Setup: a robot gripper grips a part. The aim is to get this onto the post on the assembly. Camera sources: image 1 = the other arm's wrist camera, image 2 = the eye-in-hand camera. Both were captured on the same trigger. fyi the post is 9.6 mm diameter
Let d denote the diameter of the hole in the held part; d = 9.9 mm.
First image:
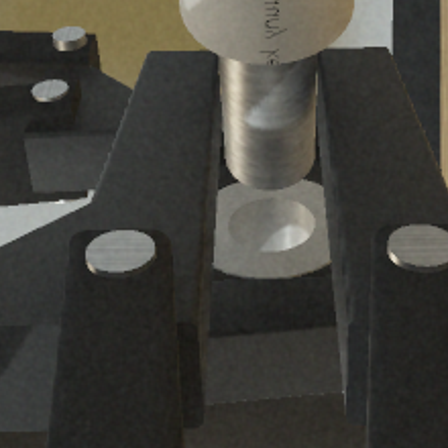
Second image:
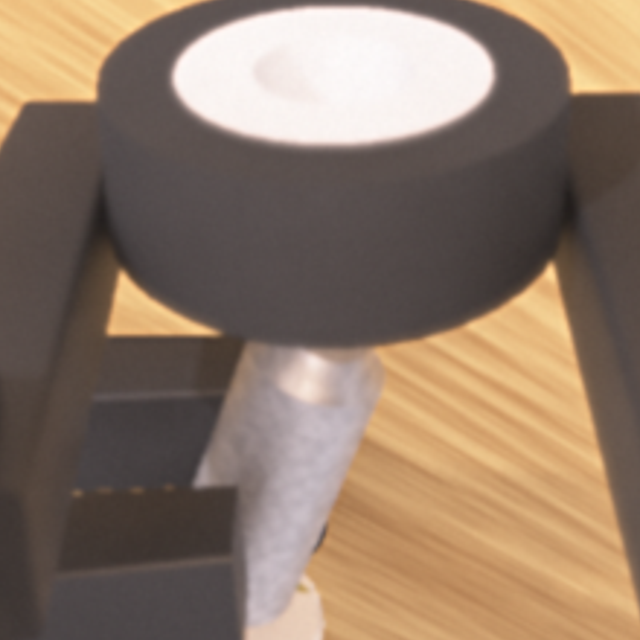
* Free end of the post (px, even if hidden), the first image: (270, 164)
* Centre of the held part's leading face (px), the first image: (271, 223)
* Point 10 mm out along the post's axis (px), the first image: (271, 216)
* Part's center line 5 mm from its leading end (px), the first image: (273, 258)
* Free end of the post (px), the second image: (327, 335)
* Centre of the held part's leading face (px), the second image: (336, 225)
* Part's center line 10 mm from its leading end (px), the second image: (334, 83)
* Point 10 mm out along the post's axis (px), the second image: (376, 213)
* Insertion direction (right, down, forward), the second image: [-0.32, 0.84, 0.45]
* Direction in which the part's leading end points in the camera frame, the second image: [0.01, 0.89, 0.45]
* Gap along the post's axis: 8 mm
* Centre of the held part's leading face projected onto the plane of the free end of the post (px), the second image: (296, 327)
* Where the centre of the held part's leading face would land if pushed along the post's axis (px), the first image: (270, 180)
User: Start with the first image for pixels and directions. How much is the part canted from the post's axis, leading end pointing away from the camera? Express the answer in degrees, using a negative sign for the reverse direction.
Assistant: 19
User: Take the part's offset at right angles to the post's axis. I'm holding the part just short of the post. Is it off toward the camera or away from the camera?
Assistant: It's off toward the camera.
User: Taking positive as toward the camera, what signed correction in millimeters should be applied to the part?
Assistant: -2 mm
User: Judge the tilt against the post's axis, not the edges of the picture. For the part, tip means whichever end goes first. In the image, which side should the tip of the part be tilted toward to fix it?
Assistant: Right
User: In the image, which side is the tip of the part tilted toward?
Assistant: Left
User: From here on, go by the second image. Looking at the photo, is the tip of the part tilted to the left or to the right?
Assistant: To the right.
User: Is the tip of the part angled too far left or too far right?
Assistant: Too far right
